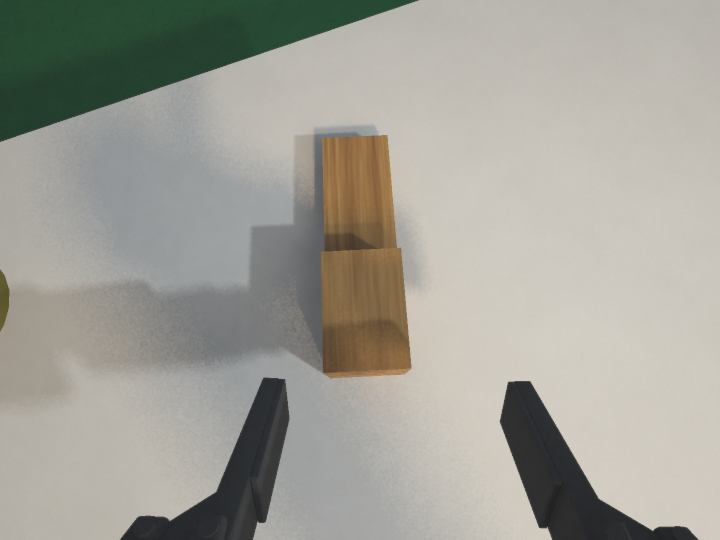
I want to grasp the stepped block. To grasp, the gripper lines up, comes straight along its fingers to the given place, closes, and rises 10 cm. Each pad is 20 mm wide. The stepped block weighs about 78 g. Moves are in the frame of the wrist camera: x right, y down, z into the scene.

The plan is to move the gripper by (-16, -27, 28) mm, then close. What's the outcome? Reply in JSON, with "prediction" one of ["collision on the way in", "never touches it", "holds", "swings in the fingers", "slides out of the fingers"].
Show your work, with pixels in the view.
Open fingertips: (261, 316) and (442, 318)
Their height above the table: 47 mm
Way in: clear.
Between the pads: nothing. They close 7 mm to the side of it.
Answer: {"prediction": "never touches it"}

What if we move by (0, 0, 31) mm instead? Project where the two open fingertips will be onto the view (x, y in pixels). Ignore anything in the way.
(300, 376) and (478, 378)

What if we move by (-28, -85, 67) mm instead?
(257, 198) and (404, 199)
